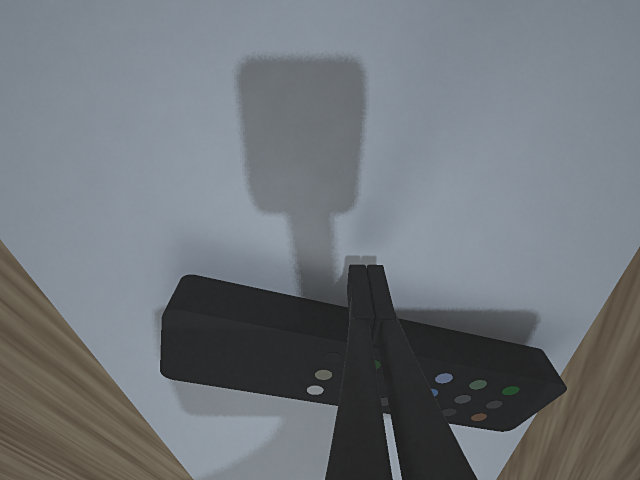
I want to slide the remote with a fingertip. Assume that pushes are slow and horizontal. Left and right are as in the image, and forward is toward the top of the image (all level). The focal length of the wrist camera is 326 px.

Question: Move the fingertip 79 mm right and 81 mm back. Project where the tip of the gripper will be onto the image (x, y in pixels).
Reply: (512, 400)

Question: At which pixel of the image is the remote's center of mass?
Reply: (366, 363)

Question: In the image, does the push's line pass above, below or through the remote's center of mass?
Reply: Above it

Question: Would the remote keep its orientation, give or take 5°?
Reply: No

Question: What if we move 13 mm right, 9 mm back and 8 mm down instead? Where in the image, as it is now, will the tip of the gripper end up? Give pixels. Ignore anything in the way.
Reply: (394, 279)

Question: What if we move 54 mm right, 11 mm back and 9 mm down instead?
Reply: (499, 283)
